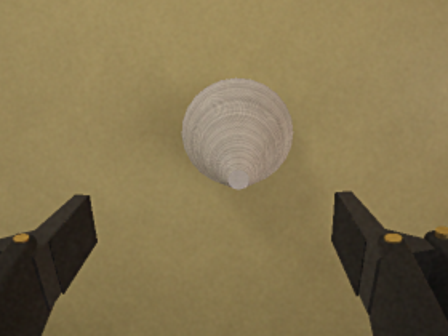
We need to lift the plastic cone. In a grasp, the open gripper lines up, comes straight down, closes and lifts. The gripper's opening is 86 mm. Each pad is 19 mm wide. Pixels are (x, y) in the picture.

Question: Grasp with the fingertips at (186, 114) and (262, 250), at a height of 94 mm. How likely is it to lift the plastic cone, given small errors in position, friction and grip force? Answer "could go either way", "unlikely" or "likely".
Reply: could go either way
